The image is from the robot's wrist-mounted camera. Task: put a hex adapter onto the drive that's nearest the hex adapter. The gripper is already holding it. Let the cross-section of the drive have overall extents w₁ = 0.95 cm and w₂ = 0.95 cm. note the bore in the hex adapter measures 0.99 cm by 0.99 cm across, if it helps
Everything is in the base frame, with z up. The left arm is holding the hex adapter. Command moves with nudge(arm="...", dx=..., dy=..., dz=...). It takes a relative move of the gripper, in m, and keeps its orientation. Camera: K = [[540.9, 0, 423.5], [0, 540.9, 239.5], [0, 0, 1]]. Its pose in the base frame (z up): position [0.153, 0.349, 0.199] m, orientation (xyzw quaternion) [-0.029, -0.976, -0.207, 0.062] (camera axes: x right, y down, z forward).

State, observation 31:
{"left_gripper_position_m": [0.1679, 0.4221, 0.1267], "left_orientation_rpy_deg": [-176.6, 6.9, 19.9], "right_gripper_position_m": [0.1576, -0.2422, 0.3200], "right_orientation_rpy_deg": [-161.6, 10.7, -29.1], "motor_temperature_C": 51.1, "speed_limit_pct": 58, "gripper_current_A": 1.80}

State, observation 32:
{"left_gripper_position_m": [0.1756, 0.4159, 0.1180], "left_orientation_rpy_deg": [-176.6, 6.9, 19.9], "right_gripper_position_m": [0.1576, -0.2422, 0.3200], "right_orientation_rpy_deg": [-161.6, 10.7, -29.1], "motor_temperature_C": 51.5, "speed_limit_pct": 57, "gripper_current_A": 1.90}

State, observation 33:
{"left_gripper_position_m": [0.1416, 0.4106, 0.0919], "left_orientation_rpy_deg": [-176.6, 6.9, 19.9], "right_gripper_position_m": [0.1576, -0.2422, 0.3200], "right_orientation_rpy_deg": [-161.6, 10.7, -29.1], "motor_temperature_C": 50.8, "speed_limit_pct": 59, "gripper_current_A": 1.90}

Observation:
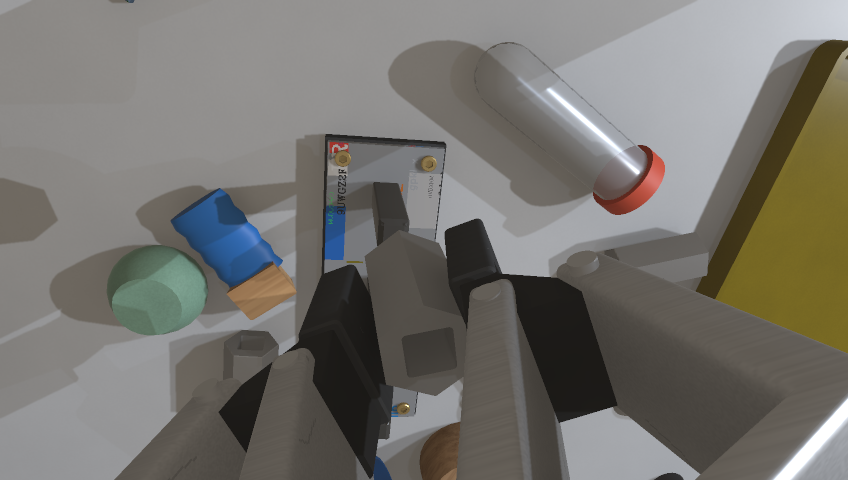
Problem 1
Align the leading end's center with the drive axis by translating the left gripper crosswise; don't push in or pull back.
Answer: nudge(arm="left", dx=0.0004, dy=0.0045, dz=0.0000)
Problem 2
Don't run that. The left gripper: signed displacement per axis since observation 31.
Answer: [-0.0263, -0.0115, -0.0348]
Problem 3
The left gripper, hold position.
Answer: nudge(arm="left", dx=0.0000, dy=0.0000, dz=0.0000)
